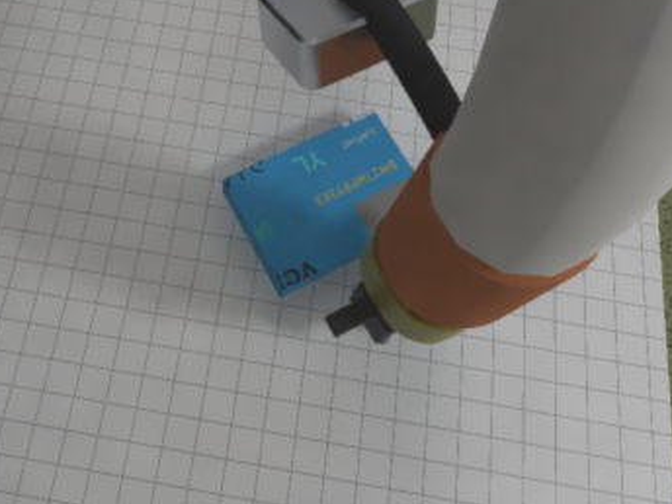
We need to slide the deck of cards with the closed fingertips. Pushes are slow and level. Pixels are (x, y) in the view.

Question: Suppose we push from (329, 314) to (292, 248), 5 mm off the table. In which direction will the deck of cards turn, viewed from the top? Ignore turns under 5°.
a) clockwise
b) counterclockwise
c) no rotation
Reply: a
